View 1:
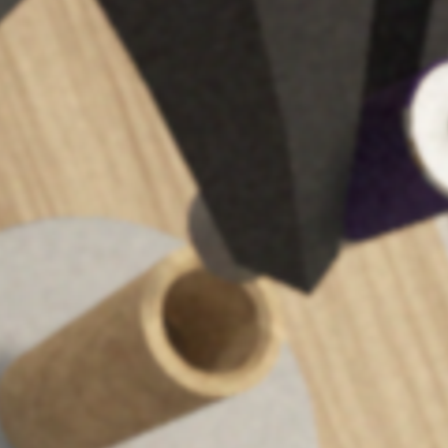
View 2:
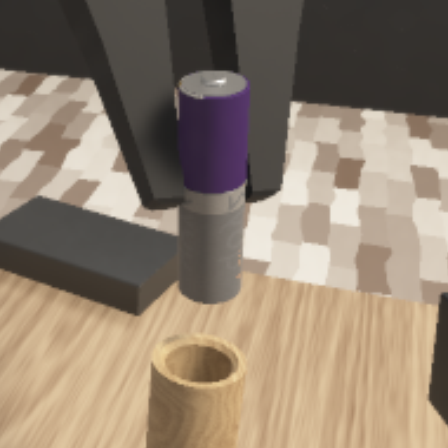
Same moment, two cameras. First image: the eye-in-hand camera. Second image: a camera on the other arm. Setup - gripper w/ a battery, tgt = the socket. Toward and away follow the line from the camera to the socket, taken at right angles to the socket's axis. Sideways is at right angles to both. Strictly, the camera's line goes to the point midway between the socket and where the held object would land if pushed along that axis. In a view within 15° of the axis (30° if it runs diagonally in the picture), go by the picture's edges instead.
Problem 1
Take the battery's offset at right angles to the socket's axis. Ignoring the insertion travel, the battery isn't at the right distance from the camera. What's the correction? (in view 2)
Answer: Bring it closer to the camera.

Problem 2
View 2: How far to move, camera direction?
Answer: 8.8 mm toward the camera.

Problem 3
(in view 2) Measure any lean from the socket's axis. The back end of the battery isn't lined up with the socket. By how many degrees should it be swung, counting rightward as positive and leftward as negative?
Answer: +4°

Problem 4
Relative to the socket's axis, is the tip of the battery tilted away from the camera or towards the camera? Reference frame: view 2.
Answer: Away

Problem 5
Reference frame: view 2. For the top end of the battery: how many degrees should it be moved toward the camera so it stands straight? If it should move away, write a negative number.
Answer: -5°

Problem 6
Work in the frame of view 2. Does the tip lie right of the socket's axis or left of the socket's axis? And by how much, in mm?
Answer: Right, 0.7 mm
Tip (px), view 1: (236, 228)
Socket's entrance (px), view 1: (215, 318)
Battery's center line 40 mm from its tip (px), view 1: (411, 154)
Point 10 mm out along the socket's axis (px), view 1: (249, 300)
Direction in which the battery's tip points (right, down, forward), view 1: [-0.51, 0.10, 0.85]
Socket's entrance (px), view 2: (199, 359)
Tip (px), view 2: (209, 286)
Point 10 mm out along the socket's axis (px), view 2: (202, 322)
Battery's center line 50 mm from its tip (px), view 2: (214, 82)
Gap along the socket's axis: 14.1 mm
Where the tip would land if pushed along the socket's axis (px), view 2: (204, 338)
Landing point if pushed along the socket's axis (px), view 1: (188, 259)
